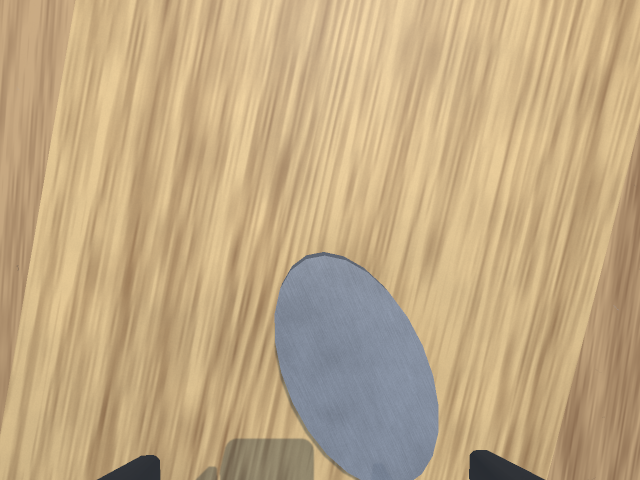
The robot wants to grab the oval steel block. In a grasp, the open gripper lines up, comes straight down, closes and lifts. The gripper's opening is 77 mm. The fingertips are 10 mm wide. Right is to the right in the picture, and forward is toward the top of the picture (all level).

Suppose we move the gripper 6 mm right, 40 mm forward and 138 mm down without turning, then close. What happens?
It slips out as the fingers close.

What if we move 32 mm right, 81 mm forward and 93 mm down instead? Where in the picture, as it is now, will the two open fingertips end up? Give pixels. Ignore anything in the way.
(299, 169) and (478, 167)
